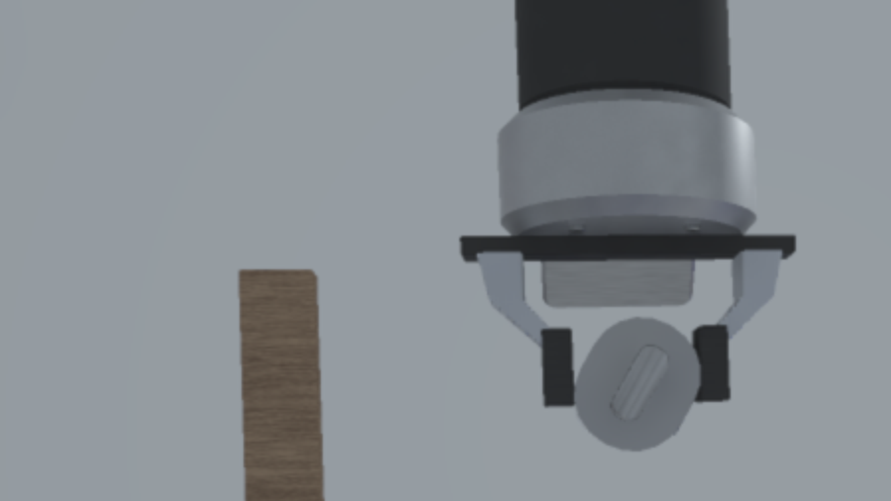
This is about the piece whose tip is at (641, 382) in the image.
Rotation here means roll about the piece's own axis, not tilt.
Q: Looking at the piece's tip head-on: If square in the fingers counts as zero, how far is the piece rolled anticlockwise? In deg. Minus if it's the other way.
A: -31

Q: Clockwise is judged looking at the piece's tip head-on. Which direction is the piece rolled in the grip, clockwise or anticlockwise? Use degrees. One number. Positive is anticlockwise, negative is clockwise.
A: -31
